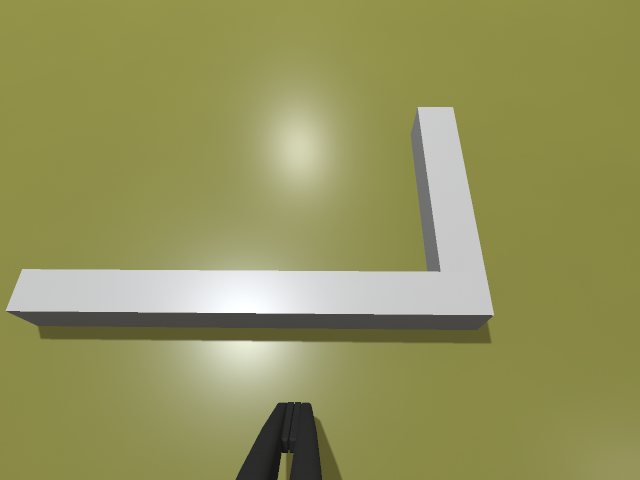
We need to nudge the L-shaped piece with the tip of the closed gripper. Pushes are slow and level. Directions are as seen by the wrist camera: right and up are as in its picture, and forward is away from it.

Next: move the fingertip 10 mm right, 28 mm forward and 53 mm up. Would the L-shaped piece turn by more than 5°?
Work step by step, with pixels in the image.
The push goes from (294, 407) to (326, 237).
In the image, it goes mostly up.
The center of mass is at (320, 261).
The push's line passes through the center of mass.
Pushing up, through the center of mass, slides it with almost no turn.
Answer: No

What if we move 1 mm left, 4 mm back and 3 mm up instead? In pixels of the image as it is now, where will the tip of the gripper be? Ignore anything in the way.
(290, 403)
